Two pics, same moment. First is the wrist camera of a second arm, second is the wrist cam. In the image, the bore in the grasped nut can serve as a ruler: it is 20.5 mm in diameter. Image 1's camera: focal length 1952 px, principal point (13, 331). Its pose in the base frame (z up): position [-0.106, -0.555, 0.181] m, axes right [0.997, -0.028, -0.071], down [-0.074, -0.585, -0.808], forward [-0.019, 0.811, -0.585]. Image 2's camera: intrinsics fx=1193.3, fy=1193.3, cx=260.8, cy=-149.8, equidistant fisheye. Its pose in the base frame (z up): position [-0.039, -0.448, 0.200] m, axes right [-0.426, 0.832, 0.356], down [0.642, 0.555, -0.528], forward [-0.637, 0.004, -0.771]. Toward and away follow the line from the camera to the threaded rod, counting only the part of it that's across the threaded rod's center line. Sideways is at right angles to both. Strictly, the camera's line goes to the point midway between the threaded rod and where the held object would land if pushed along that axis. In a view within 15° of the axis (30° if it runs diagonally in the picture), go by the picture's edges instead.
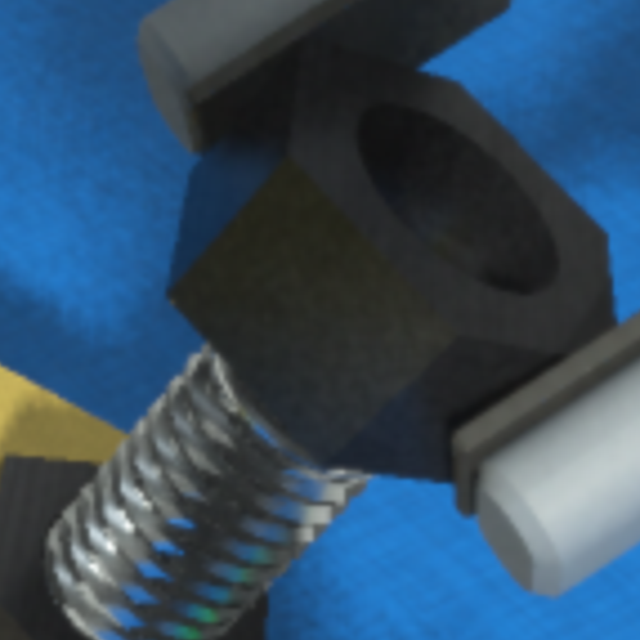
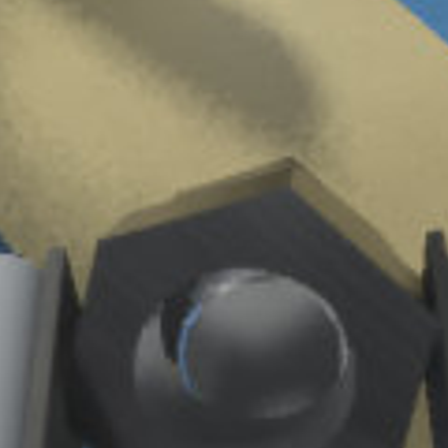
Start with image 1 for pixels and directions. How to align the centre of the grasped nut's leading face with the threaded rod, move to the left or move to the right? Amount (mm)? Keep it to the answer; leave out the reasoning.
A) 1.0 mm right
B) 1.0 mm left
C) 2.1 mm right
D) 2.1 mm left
C

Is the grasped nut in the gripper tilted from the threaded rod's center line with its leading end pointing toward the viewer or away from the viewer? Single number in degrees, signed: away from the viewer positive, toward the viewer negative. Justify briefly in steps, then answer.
If it were straight, the grasped nut would be seen about 61° from end-on
It's seen about 60° from end-on
Its rear end leans 61 - 60 = 1° toward the viewer, so its leading end points away from the viewer
=> 1

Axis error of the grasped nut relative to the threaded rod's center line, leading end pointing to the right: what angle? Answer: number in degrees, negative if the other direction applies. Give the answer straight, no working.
-2

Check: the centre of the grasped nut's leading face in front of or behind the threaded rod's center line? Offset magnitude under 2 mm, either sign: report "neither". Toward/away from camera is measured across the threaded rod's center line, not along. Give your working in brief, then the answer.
Image 1: leading end at (330, 328), threaded rod at (309, 388)
Image 2: leading end at (256, 329), threaded rod at (262, 357)
Let g be the gap along the axis, d the offset away from image 1's camera, and s the offset to the right in image 1
s ≈ -2.1 mm
In image 1 it looks 5.1 mm out along the axis: 0.86 g + 0.51 d = 5.1
In image 2 it looks -3.0 mm out along the axis: 0.28 g + 0.85 d + 0.46 s = -3.0
Solving: g = 9.1 mm, d = -5.4 mm
=> In front

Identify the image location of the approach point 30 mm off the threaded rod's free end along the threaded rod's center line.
(520, 152)

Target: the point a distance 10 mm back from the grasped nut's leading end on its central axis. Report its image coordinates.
(403, 252)

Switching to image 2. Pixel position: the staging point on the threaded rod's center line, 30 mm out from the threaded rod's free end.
(258, 447)

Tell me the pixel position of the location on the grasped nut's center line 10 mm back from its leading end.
(250, 354)

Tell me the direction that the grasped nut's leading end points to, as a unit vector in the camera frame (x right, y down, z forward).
[0.06, 0.14, 0.99]

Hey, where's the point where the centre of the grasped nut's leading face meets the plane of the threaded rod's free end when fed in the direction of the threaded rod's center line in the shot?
(258, 308)

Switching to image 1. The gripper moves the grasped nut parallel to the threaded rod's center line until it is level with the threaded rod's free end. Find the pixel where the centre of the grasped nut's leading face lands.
(270, 396)
